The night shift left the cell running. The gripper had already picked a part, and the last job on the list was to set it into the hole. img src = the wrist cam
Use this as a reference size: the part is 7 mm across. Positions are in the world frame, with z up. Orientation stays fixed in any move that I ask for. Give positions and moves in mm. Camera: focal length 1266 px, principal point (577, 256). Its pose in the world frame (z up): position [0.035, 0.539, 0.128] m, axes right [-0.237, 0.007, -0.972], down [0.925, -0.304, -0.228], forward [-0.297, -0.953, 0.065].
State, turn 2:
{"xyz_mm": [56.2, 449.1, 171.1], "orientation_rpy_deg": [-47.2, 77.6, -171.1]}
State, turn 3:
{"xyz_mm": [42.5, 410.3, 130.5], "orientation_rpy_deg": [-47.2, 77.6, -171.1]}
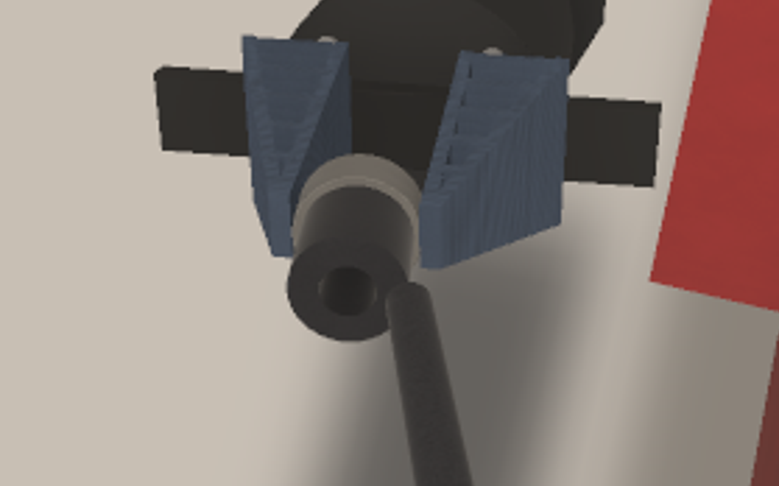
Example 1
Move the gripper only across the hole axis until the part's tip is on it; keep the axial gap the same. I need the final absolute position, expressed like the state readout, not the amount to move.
[48.3, 407.8, 139.7]
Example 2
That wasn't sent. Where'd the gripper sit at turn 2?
[56.2, 449.1, 171.1]
